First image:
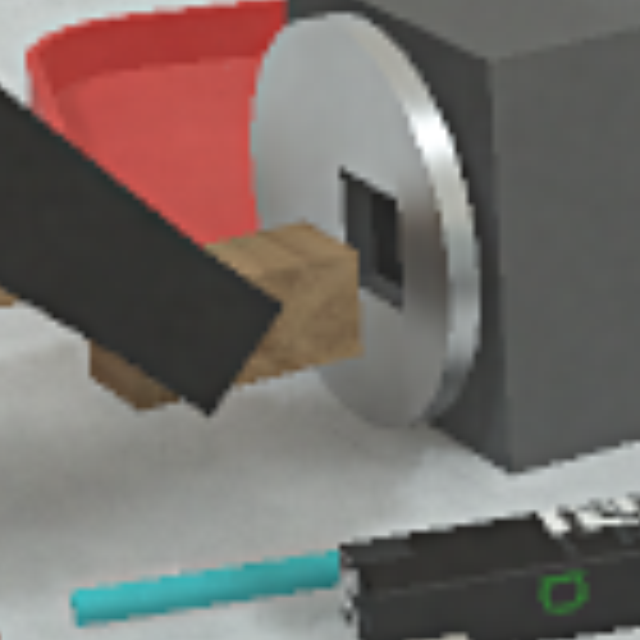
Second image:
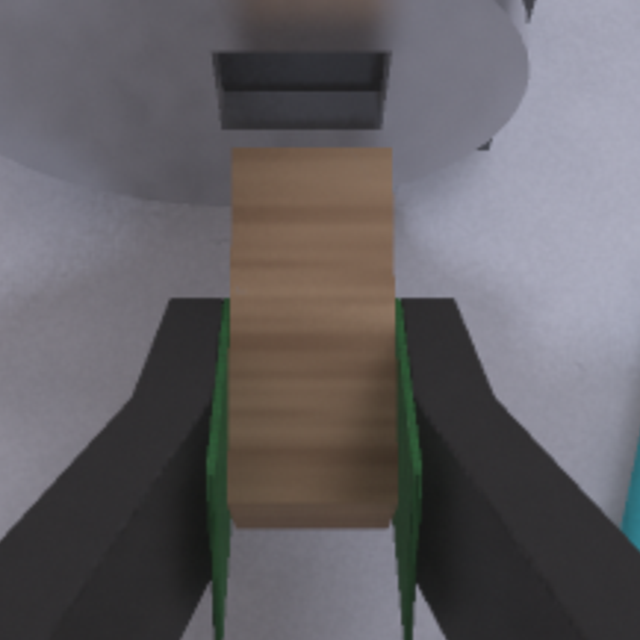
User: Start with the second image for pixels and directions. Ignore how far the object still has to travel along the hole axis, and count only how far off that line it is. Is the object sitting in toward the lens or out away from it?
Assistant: out
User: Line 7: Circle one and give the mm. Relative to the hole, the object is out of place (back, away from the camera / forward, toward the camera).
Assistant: Back, away from the camera, 5.7 mm
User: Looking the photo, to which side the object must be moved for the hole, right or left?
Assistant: Left
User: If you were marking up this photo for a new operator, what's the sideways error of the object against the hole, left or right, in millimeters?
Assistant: Right, 1.1 mm
